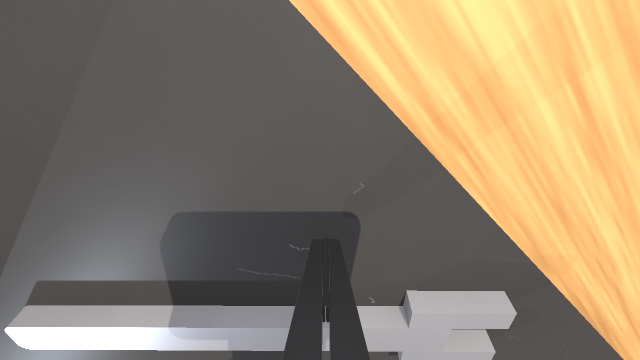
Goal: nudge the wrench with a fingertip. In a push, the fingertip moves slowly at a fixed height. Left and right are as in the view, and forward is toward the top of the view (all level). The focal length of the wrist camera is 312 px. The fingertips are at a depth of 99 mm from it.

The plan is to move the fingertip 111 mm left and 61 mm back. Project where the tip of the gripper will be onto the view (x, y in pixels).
[64, 344]

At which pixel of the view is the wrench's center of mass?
[277, 328]

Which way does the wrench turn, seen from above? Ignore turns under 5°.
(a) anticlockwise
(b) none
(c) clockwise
a

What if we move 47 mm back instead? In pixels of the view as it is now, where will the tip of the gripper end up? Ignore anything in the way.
[324, 329]

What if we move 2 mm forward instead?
[325, 239]
